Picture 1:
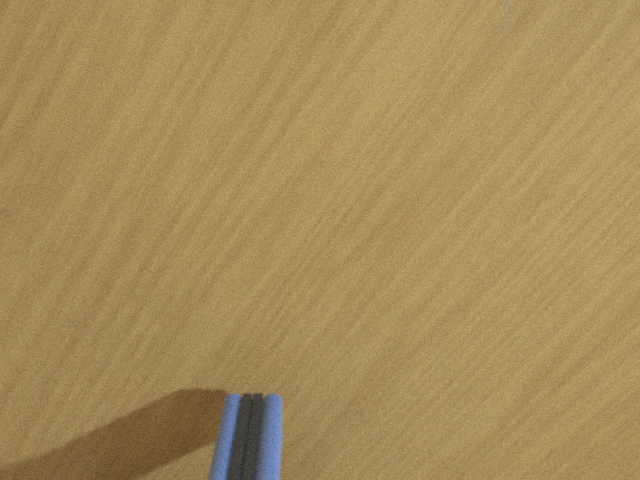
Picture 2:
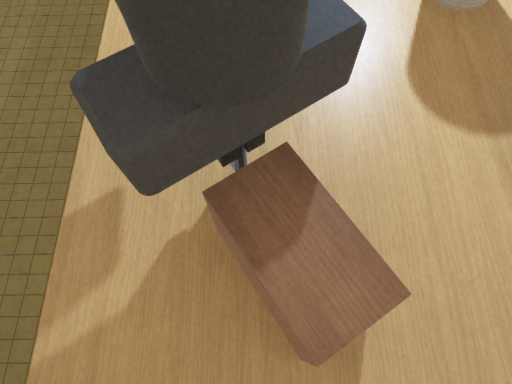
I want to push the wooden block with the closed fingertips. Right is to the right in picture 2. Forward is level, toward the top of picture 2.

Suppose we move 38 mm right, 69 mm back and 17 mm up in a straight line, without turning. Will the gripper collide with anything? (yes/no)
yes
